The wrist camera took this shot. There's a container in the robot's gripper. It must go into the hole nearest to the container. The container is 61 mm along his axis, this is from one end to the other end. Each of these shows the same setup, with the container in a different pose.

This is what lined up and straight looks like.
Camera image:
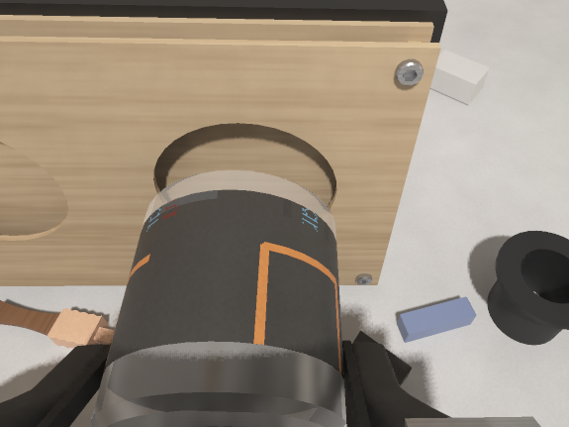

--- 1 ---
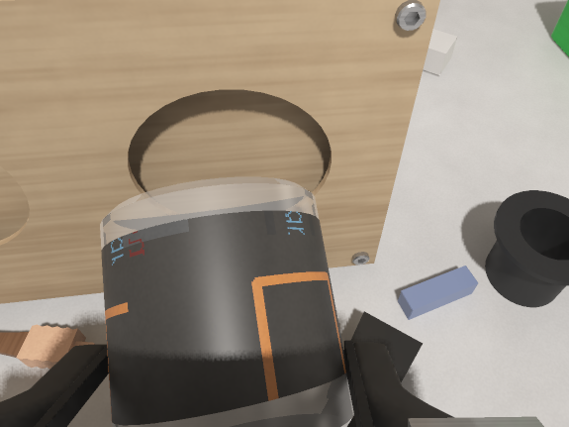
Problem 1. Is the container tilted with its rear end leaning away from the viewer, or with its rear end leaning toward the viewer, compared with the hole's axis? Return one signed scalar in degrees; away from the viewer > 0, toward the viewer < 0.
23.3

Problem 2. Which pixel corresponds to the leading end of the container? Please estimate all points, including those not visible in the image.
(212, 208)
